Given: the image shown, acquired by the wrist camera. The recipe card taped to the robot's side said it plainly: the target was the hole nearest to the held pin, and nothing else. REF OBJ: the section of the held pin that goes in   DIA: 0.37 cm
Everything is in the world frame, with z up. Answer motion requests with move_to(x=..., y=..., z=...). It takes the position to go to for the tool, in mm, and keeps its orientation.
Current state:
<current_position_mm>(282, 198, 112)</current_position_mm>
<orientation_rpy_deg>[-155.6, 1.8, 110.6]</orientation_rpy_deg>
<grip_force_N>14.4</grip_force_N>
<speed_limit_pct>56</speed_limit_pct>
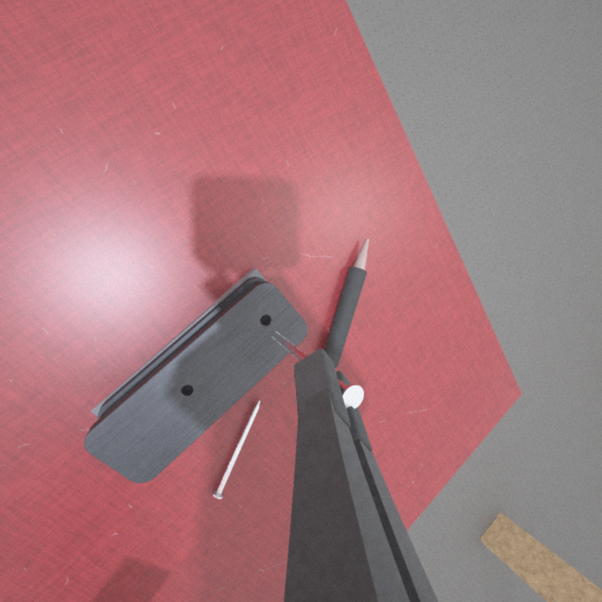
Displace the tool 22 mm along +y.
move_to(x=282, y=220, z=112)
